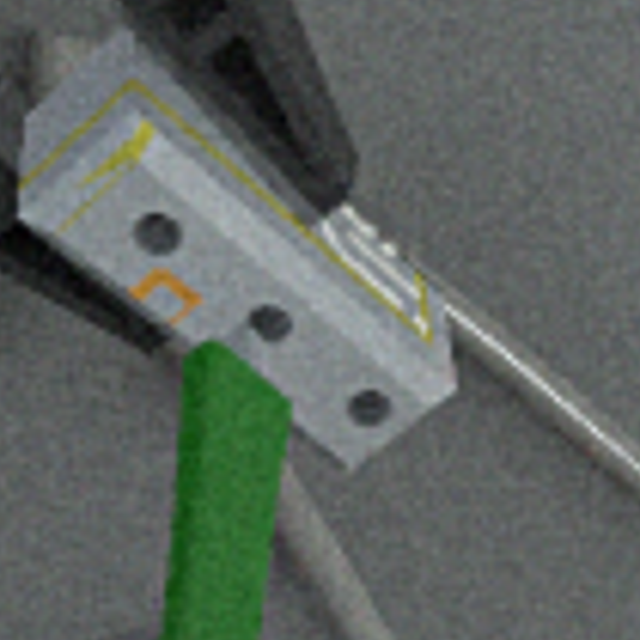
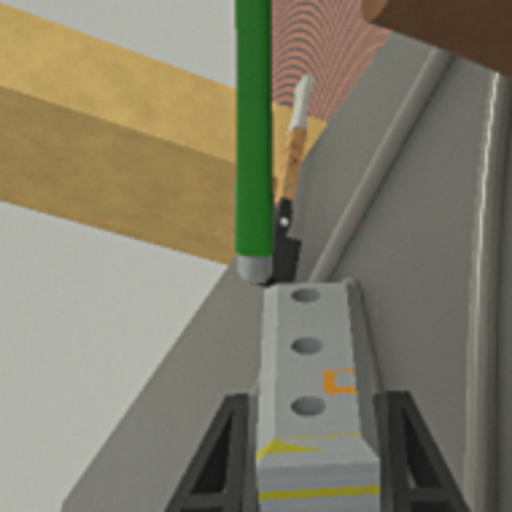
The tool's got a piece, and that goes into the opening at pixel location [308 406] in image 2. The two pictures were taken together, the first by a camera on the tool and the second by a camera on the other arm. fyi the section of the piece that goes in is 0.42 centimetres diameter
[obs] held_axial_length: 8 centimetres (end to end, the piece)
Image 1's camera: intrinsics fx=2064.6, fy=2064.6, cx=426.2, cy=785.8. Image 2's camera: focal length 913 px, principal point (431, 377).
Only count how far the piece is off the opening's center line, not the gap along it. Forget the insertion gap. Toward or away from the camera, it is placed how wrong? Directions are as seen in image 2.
Too far away from the camera
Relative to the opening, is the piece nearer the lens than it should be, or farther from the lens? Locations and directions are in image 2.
Farther
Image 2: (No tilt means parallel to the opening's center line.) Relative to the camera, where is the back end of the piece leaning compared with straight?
Toward the camera
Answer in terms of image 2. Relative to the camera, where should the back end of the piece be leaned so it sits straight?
Away from the camera
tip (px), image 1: (243, 341)
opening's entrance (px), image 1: (157, 234)
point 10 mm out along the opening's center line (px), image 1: (157, 298)
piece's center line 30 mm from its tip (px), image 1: (217, 570)
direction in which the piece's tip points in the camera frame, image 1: [0.01, -0.75, 0.66]
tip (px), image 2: (255, 276)
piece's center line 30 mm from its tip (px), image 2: (254, 44)
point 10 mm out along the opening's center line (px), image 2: (305, 345)
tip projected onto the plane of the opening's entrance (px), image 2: (264, 387)
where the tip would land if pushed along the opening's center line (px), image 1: (236, 226)
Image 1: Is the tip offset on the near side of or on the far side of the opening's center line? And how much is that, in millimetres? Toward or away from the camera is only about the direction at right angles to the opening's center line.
near side, 0.9 mm
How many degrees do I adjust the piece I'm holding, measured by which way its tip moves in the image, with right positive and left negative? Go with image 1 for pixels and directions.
-6°
